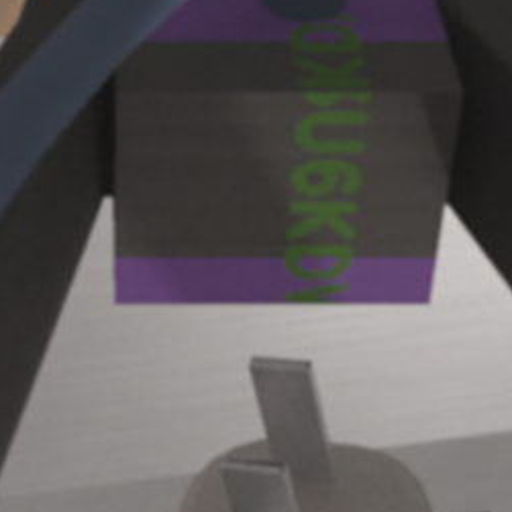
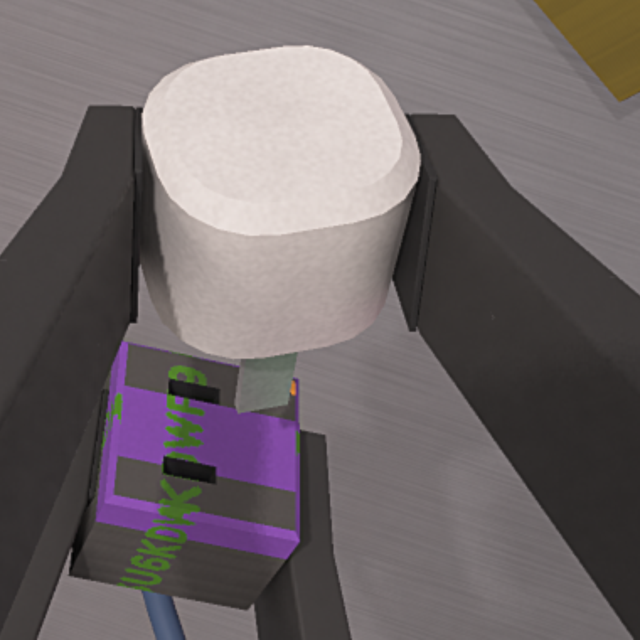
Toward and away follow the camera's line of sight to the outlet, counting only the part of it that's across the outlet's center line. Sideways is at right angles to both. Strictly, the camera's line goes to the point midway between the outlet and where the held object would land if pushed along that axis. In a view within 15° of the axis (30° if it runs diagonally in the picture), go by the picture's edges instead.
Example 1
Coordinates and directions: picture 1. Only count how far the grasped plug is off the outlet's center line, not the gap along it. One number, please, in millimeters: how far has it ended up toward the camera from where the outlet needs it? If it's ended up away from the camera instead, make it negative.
+3.6 mm
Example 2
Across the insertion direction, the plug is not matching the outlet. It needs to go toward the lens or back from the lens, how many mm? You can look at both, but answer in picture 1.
Back from the lens, 3.6 mm.
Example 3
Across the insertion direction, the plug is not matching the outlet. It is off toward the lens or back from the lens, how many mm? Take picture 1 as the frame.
Toward the lens, 3.6 mm.
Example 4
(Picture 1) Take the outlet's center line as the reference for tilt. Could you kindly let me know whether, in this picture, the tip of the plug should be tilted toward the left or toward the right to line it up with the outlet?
The tip should be tilted toward the right.
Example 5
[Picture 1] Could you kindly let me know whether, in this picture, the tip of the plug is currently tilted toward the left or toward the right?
The tip is tilted toward the left.
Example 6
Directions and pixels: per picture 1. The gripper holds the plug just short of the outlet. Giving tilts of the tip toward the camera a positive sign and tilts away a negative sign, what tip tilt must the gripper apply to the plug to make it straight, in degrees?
-2°
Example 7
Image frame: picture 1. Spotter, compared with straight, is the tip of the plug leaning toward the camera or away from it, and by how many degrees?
Toward the camera, 2°
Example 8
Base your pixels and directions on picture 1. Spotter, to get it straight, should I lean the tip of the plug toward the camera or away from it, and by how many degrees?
Away from the camera, 2°
